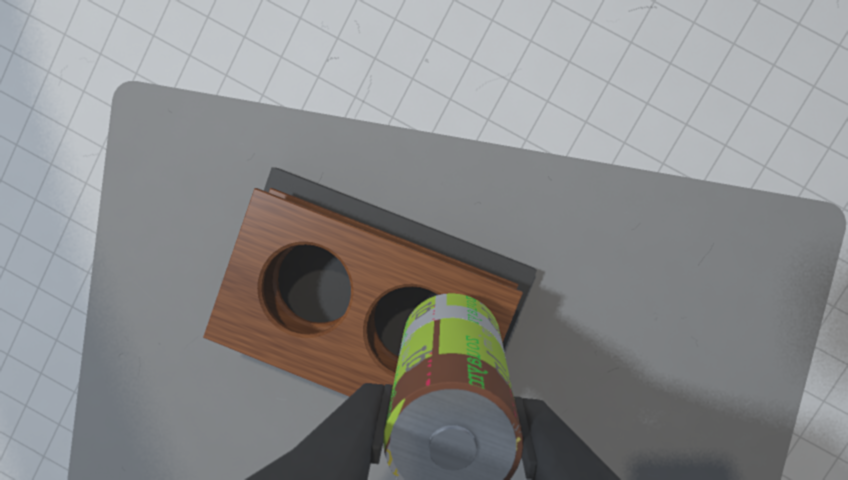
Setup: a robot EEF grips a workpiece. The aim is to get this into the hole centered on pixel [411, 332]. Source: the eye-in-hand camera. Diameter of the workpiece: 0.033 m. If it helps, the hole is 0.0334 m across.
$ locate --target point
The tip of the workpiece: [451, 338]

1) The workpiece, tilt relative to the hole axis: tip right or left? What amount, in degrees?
3.5° left

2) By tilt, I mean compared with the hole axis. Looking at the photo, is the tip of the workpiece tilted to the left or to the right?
To the left.

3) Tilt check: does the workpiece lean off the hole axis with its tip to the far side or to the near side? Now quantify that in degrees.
8.2° to the near side

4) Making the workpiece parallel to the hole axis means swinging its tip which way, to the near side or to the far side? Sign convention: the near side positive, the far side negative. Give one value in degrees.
-8.2

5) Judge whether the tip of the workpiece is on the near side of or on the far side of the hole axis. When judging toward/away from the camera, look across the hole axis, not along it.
near side

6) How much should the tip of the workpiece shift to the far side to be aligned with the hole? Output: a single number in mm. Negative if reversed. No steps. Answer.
+3.8

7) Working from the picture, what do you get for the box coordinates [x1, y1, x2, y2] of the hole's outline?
[366, 286, 457, 377]

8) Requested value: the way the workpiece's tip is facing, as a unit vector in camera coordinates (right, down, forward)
[0.04, -0.24, 0.97]

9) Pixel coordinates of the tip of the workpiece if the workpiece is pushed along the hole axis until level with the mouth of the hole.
[452, 331]
